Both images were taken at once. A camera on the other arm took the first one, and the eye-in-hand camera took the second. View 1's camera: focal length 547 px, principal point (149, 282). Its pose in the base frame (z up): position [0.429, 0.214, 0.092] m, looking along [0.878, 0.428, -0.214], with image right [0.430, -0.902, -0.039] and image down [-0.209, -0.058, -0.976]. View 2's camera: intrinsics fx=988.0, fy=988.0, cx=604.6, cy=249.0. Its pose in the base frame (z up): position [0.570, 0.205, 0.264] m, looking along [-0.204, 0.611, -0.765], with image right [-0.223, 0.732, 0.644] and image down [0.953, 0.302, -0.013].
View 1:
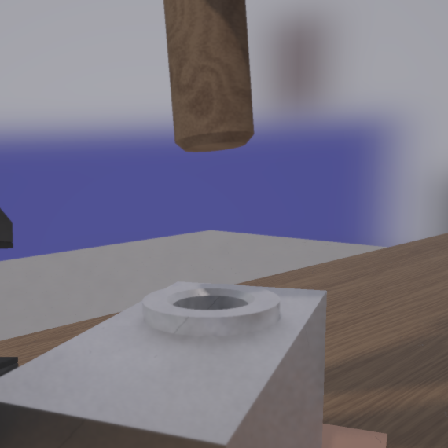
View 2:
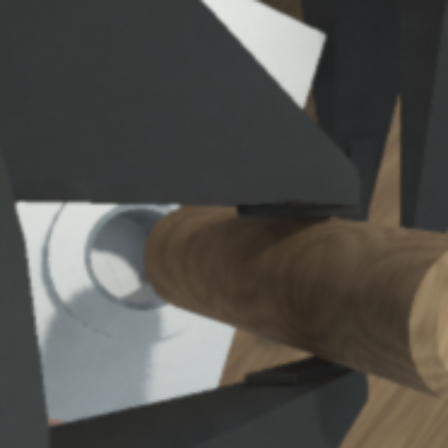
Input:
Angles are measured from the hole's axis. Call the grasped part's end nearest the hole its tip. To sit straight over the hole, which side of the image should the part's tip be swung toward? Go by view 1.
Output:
Left

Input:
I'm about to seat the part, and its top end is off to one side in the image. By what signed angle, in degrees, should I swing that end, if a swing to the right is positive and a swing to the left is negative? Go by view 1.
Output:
3°

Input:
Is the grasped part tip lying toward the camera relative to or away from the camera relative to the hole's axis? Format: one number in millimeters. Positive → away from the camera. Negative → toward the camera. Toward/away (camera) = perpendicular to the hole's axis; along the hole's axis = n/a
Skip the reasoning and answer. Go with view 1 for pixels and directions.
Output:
+0.4

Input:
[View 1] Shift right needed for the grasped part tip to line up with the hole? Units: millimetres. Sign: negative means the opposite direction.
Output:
-1.6

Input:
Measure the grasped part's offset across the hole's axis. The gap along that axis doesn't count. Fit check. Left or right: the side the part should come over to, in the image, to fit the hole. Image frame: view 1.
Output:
Left

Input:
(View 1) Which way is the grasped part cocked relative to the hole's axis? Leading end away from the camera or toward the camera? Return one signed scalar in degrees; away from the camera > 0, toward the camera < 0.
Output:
-6

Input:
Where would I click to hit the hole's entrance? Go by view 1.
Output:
(210, 298)

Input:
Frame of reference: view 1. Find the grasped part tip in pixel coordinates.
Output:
(214, 147)

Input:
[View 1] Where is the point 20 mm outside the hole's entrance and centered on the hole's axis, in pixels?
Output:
(208, 216)

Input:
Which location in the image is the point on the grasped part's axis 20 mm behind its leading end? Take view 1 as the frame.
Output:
(208, 57)

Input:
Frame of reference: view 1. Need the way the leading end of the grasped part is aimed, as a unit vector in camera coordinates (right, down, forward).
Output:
[0.09, 0.99, 0.11]

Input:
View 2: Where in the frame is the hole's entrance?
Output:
(144, 255)

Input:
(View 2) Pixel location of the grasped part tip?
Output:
(196, 255)

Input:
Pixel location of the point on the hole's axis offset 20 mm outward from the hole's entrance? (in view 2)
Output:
(176, 254)

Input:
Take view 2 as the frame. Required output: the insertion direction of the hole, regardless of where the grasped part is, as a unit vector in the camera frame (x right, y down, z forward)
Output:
[-0.64, 0.01, 0.77]

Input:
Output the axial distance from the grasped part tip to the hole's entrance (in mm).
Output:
35.7 mm

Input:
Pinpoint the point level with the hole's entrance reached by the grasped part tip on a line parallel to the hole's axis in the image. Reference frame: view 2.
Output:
(136, 257)

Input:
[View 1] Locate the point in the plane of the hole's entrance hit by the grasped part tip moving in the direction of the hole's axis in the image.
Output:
(216, 297)

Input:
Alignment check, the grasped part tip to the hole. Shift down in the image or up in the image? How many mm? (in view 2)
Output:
Up, 0.5 mm

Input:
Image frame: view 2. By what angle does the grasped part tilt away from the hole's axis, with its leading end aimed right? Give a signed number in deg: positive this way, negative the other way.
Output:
-4

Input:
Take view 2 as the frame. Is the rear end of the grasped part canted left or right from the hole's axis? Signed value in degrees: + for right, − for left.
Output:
+4
